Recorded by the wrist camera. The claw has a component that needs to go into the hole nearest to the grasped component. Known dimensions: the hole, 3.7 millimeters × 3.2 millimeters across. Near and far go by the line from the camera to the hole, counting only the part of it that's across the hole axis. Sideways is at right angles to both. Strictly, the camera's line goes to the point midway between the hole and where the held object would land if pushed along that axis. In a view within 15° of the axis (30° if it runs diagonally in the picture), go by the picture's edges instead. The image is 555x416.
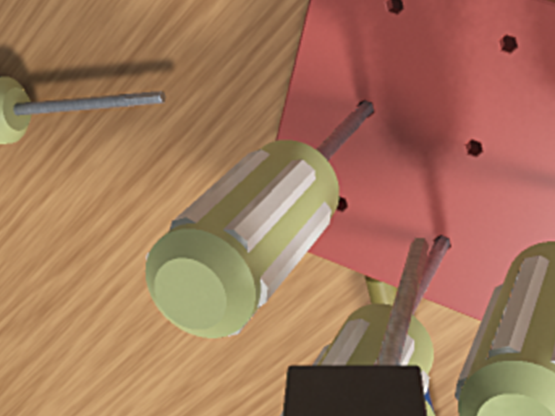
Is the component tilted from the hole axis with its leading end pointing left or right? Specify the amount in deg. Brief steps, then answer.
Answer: Leading end at (420, 244)
30 mm back along its center line: (391, 350)
If it were straight, that would be at (366, 336)
The difference has a component of 28.8 px right
At about 7.21 px/mm, that's 28.8 / 7.21 = 4.0 mm
Its back end leans asin(4.0 / 30) = 8° that way, so its leading end points left
So: left, 8 degrees

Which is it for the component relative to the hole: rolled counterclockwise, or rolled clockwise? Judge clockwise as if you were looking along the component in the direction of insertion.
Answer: counterclockwise
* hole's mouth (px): (473, 148)
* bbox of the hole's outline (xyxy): [465, 140, 482, 156]
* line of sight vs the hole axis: 24 degrees
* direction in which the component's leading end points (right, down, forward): [0.20, -0.39, 0.90]
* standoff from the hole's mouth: 43.8 mm
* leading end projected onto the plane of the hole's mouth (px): (474, 152)
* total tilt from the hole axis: 8 degrees
